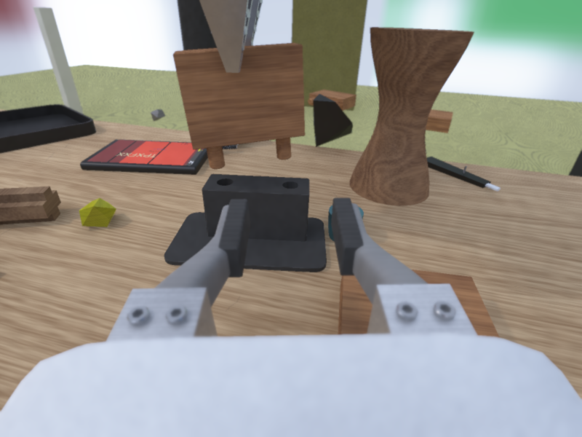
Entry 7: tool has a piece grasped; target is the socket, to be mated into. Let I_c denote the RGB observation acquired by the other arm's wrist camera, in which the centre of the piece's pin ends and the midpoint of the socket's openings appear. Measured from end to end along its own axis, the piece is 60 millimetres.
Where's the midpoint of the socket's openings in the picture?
(257,183)
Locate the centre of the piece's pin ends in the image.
(251,162)
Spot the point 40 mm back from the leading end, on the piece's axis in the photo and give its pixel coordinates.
(243,90)
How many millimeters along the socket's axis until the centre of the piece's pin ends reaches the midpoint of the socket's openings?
12.4 mm
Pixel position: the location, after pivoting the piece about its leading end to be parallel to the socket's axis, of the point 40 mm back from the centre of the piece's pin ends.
(249,90)
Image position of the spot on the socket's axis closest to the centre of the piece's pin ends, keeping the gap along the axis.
(257,164)
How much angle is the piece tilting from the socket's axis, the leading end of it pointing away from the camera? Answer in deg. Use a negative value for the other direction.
-1
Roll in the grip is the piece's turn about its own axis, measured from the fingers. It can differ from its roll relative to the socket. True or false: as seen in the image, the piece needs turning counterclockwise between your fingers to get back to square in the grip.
False
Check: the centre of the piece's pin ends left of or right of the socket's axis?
left
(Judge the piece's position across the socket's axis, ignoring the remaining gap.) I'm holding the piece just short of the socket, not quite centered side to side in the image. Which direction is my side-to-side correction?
Rightward.
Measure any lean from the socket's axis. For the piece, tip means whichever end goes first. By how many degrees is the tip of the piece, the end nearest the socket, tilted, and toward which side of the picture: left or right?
5° to the right
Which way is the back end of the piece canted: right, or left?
It's canted left.
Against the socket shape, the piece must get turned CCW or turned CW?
CW
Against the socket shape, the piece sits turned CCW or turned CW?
CCW
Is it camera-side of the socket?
No.
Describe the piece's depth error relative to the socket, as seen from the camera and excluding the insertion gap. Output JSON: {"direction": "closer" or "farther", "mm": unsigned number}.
{"direction": "farther", "mm": 3.5}
